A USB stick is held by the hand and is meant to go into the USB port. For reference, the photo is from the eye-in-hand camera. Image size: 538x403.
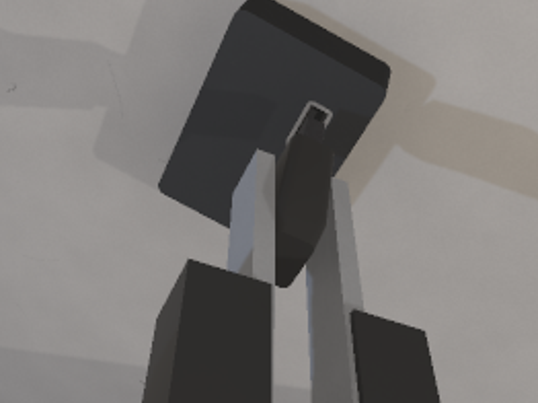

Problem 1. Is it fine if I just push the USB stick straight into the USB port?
No. Swing the USB stick's tail end 6° left, pivoting on its tip. Shift the USB stick 1 mm farther from the camera. Then push it straight in.

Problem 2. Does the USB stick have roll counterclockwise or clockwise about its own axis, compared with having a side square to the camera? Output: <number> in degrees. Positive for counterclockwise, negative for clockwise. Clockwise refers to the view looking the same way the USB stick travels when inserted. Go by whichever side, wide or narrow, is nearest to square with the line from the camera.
-17
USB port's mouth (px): [308, 128]
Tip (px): [305, 139]
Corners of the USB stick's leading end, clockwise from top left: [308, 115], [325, 123], [302, 161], [285, 153]
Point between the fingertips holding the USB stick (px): [289, 185]
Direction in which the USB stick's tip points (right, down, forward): [0.11, -0.58, 0.81]
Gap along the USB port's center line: 7 mm
